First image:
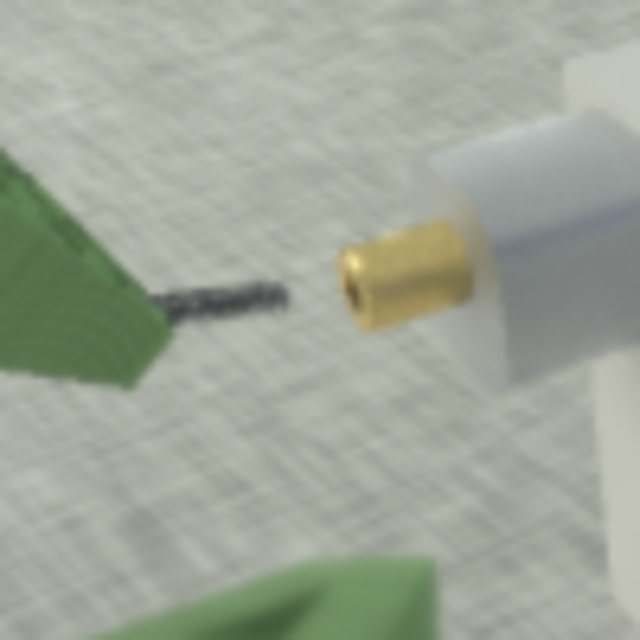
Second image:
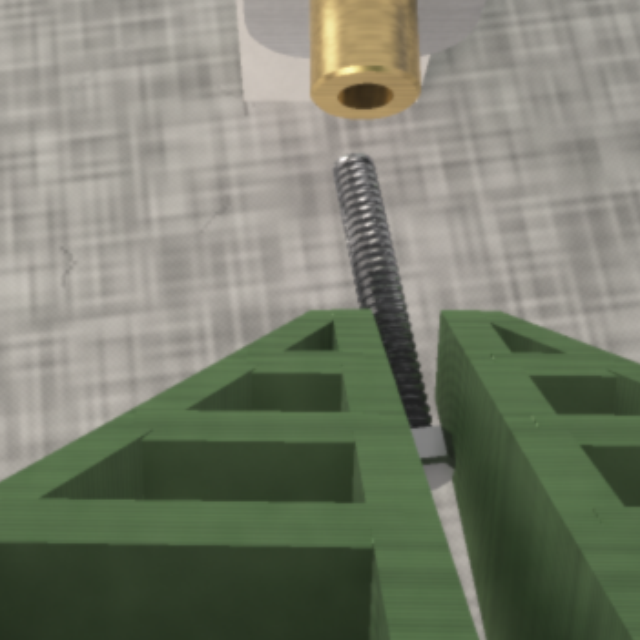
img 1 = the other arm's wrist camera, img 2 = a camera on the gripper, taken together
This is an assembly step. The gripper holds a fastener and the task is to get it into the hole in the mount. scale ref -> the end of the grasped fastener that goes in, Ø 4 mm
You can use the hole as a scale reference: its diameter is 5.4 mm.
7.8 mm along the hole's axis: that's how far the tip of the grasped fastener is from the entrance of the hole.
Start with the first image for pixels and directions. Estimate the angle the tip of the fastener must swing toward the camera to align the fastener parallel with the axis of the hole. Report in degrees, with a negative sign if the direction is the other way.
+14
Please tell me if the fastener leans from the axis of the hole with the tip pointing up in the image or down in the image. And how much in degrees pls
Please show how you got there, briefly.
Tip at (283, 295)
10 mm back along its center line: (204, 305)
If it were straight, that would be at (200, 321)
The difference has a component of 13.9 px up in the image
At about 8.87 px/mm, that's 13.9 / 8.87 = 1.6 mm
Its tail end leans asin(1.6 / 10) = 9° that way, so its tip points down in the image
So: down, 9 degrees
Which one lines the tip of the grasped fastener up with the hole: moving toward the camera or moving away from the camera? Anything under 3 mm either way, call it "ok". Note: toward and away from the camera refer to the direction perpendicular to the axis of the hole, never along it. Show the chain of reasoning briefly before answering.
The first image: tip at (283, 295), hole at (353, 292)
The second image: tip at (352, 165), hole at (365, 96)
Let g be the gap along the axis, d the offset away from the first image's camera, and s the offset downward in the first image
s ≈ -2.0 mm
In the first image it looks 7.7 mm out along the axis: 0.96 g + 0.27 d = 7.7
In the second image it looks -1.3 mm across the axis (right is positive): -0.91 d + 0.42 s = -1.3
Solving: g = 7.9 mm, d = 0.5 mm
So: ok
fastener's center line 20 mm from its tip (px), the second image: (394, 359)
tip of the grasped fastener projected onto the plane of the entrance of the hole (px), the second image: (351, 89)
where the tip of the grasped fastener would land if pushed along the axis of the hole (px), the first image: (346, 276)
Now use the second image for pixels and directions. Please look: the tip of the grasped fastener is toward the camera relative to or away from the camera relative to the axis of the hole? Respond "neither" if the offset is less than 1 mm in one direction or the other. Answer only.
toward
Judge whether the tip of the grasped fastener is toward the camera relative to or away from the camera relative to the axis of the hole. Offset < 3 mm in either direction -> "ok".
ok
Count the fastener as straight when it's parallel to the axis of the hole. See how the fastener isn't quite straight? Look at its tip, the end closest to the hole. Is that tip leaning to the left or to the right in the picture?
Left
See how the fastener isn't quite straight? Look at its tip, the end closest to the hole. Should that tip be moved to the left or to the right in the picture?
Right
